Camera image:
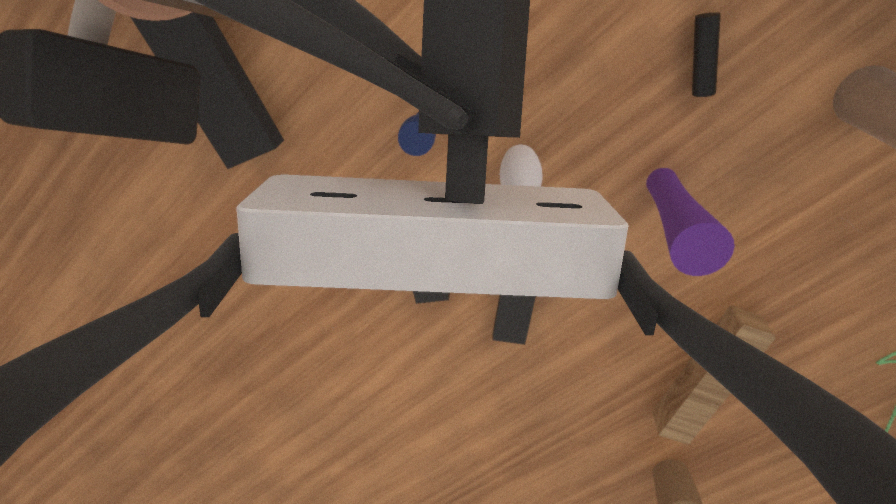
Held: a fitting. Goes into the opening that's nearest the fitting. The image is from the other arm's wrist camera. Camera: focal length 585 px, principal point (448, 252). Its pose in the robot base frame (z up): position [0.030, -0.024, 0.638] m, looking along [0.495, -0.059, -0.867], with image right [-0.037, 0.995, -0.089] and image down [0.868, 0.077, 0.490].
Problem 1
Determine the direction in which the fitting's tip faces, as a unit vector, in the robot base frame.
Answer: [0.94, 0.01, 0.33]
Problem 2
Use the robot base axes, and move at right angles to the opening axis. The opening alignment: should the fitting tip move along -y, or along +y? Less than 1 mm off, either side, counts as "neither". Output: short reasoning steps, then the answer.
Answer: Move right ≈ -4.4 mm, along [0.01, 1.00, -0.05]
Move to the far side ≈ 3.4 mm, along [0.15, -0.05, -0.99]
y: -4.4 × 1.0 + 3.4 × -0.05 = -4.6 mm
=> -y
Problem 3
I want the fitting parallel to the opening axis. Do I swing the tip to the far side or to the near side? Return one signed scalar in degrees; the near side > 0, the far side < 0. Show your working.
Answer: If it were straight, the fitting would be seen about 74° from end-on
It's seen about 84° from end-on
Its back end leans 84 - 74 = 10° to the far side, so its tip points to the near side
=> -10
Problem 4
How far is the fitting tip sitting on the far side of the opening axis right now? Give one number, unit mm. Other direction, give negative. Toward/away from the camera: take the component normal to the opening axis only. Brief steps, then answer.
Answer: Tip at (464, 201), opening at (447, 200)
Gap along the axis ≈ 0.8 mm
Pushed straight in, it lands at (464, 204)
Its miss has a component of 3.8 px to the near side
Scale that way ≈ 1.1 px/mm
Offset = 3.8 / 1.1 = 3.5 mm
=> -3.5
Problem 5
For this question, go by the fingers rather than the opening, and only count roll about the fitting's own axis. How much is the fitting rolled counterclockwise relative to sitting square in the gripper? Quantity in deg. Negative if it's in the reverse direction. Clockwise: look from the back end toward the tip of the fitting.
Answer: -5
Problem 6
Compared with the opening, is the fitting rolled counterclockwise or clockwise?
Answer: Clockwise
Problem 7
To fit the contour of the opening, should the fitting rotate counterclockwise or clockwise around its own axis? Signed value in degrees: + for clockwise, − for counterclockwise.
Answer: -40
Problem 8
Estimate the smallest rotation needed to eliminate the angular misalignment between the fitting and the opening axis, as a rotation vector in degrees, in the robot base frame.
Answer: [0, 10, -1]
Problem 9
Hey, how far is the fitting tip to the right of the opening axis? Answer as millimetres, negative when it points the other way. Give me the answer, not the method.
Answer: +4.4
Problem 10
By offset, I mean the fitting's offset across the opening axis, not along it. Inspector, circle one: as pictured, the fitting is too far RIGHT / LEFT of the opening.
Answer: Right
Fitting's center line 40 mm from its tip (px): (473, 33)
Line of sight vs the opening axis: 74°
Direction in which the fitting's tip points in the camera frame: [-0.05, 0.98, 0.18]
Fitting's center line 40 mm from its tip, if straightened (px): (474, 31)
